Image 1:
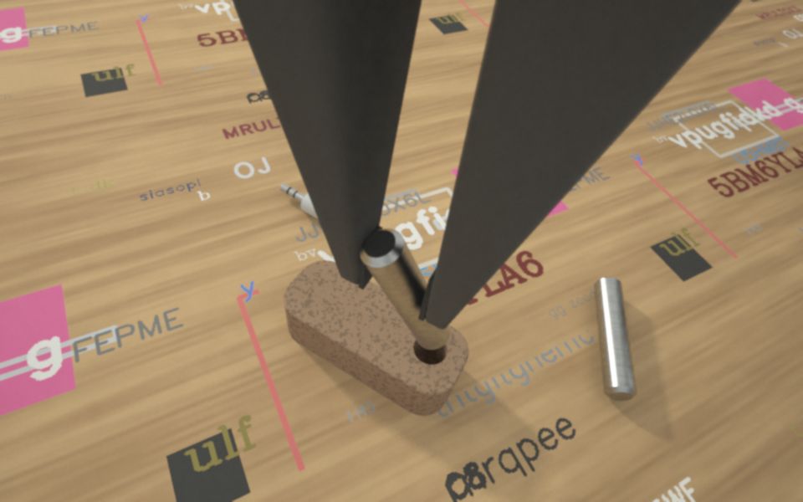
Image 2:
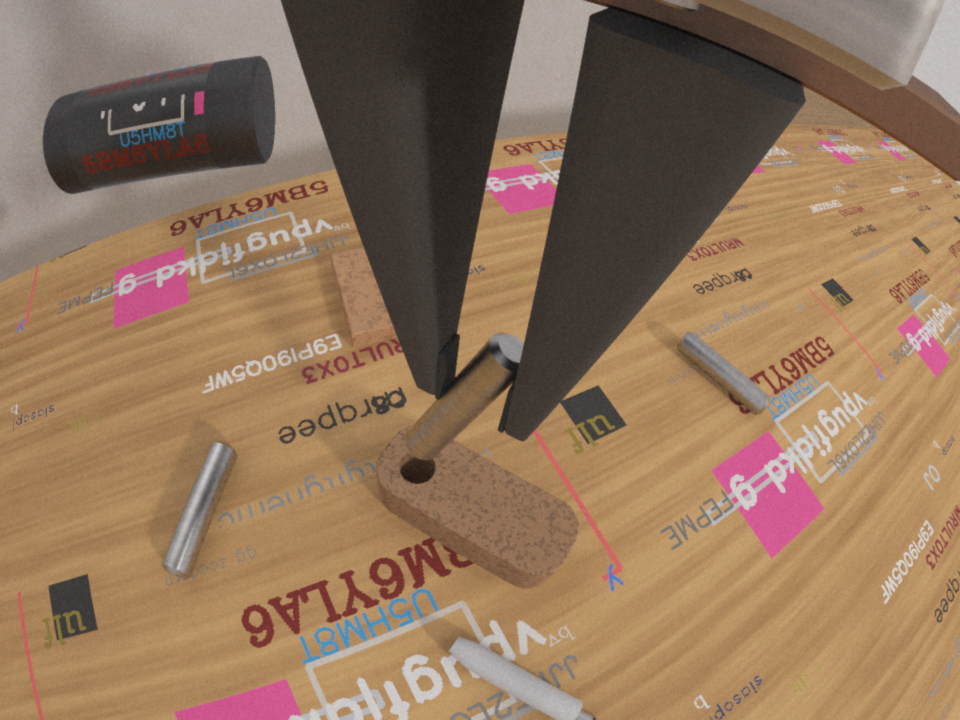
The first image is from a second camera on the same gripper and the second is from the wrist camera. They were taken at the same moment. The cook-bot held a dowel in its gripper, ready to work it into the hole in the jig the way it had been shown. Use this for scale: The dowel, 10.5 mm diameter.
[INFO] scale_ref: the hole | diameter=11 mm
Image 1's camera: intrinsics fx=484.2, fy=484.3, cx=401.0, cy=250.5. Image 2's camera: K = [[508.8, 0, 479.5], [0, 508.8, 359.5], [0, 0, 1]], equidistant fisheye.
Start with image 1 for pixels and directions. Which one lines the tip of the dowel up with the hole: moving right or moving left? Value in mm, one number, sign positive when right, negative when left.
0.2

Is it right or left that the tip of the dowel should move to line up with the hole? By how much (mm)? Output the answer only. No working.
0.2 mm right

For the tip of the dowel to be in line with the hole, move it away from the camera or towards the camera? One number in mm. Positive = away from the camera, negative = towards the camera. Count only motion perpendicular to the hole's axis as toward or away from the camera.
1.5

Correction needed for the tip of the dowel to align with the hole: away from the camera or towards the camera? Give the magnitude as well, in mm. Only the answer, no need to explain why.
1.5 mm away

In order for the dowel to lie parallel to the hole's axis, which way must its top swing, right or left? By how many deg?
22 degrees right

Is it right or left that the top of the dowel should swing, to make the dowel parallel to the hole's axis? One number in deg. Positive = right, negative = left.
22

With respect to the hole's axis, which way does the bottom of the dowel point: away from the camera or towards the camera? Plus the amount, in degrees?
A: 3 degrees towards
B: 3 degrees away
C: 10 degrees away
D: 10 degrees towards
C

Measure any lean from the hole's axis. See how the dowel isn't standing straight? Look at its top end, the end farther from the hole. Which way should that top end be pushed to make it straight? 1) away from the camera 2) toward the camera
1
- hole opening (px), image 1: [430, 348]
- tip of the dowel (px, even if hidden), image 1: [434, 335]
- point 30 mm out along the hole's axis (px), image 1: [447, 299]
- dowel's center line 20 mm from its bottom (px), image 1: [415, 303]
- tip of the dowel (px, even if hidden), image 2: [420, 445]
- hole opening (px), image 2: [417, 467]
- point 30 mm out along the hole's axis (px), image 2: [417, 416]
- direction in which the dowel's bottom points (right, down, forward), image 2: [-0.50, 0.55, 0.67]
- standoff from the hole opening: 11.8 mm
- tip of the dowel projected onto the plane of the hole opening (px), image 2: [419, 463]
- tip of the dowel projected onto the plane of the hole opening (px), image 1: [428, 352]
